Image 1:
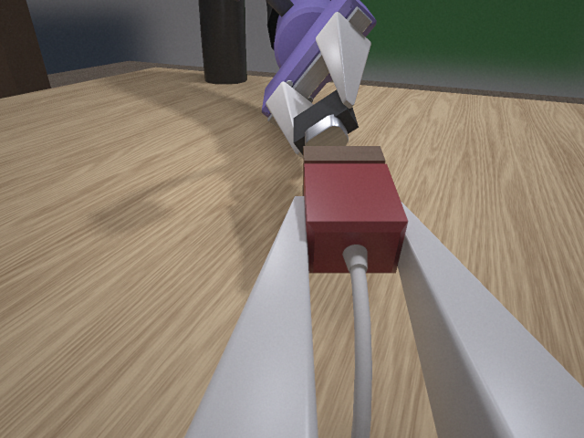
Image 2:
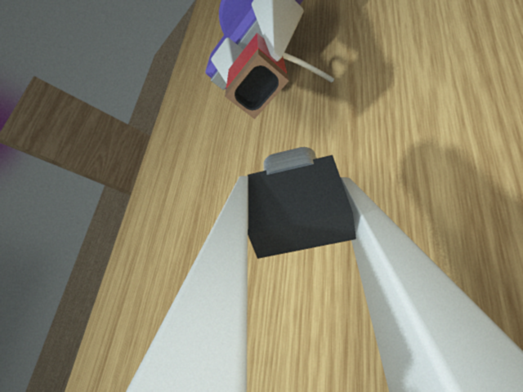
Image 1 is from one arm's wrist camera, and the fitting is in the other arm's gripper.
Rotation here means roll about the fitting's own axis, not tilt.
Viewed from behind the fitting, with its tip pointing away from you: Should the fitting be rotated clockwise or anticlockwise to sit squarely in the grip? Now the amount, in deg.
17° clockwise
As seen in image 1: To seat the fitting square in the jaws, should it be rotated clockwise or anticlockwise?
Anticlockwise
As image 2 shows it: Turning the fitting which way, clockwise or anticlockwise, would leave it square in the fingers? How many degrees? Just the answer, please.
17° clockwise
